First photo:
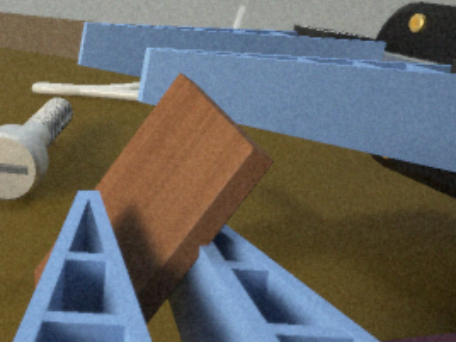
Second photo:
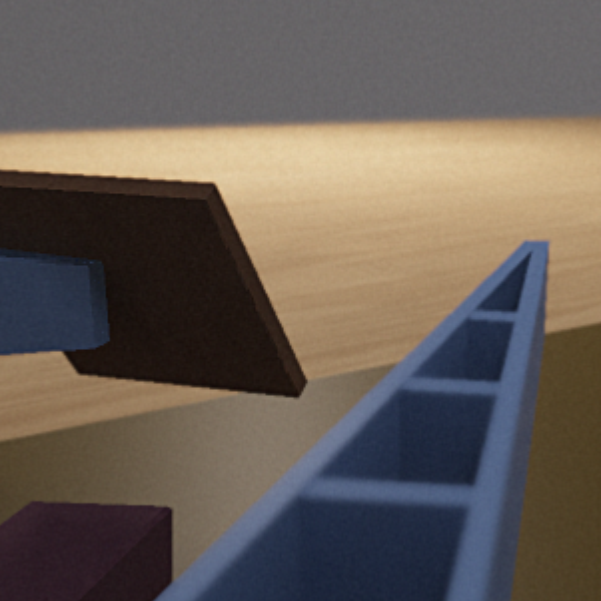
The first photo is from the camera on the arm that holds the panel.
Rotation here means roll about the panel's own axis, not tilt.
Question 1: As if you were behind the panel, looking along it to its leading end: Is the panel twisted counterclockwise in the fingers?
No
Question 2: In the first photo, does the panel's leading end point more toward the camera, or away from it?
Away
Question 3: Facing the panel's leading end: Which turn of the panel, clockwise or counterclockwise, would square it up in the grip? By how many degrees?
30.2° clockwise
